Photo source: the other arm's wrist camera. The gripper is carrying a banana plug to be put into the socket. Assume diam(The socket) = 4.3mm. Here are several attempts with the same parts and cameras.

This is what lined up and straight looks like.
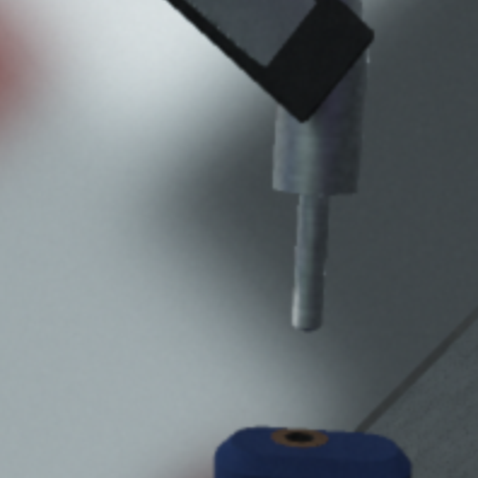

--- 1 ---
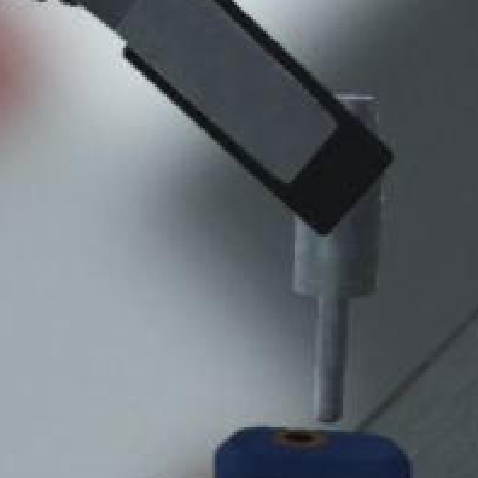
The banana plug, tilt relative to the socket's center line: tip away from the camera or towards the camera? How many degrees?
0°
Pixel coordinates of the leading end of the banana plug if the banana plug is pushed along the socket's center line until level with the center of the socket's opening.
(325, 439)
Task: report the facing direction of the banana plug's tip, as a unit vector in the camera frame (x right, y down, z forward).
[-0.02, 0.91, 0.40]
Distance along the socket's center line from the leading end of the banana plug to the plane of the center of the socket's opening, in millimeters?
3 mm

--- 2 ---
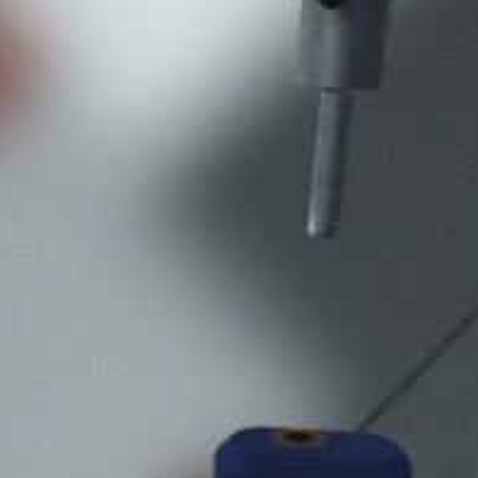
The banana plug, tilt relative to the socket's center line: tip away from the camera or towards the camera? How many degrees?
towards, 1°
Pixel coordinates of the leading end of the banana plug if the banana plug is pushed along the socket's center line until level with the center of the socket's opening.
(309, 438)
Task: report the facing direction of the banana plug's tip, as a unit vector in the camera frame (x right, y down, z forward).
[-0.08, 0.92, 0.38]
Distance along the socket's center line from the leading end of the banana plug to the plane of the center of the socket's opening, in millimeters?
27 mm

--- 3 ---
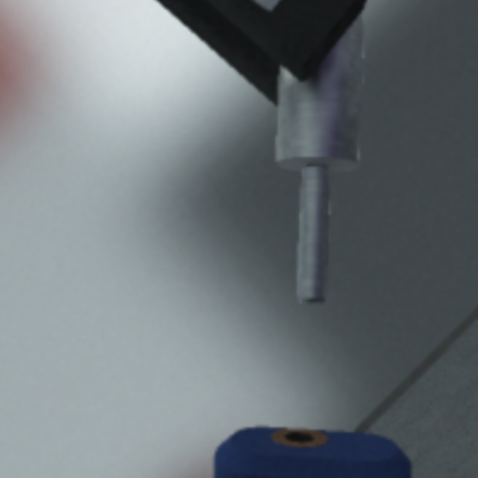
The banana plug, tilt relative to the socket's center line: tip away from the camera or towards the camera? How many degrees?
towards, 17°
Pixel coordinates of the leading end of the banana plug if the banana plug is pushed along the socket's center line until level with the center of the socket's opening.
(302, 433)
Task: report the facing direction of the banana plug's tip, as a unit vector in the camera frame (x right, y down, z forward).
[-0.04, 0.99, 0.12]
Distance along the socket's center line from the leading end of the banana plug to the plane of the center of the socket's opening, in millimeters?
18 mm

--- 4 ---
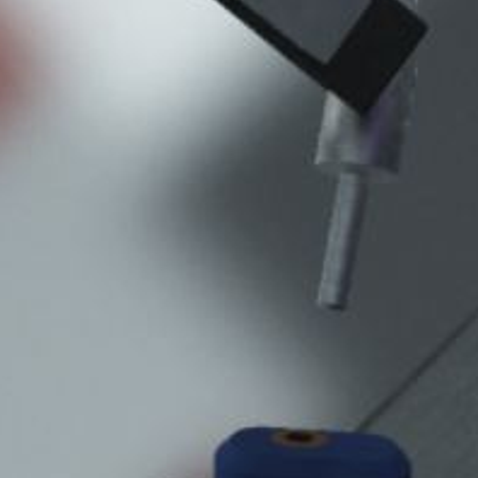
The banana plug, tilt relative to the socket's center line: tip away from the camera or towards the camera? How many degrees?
towards, 18°
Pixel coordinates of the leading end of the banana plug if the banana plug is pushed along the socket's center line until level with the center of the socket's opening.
(322, 438)
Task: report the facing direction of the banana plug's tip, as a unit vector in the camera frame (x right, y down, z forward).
[-0.17, 0.98, 0.10]
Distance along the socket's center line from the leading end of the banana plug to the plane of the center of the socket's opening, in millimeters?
18 mm

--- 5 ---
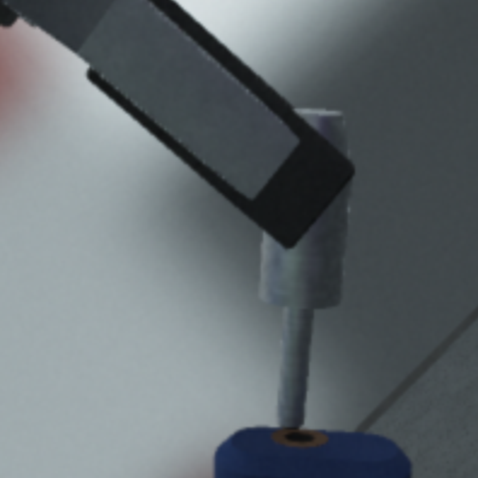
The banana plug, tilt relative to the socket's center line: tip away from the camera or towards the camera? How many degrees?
away, 1°
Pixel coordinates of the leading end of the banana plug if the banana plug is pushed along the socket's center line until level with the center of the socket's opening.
(289, 432)
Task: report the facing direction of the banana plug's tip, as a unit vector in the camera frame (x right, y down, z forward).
[-0.05, 0.91, 0.42]
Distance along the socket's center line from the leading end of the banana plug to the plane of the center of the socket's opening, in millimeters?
1 mm

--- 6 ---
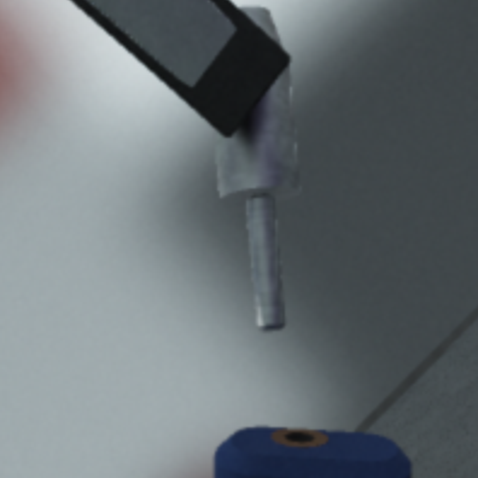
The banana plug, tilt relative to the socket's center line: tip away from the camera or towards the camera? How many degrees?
towards, 19°
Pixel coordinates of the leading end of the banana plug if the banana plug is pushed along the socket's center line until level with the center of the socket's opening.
(266, 429)
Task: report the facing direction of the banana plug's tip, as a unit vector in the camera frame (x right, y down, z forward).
[0.09, 0.99, 0.08]
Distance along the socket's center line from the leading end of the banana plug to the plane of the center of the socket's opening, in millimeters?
14 mm
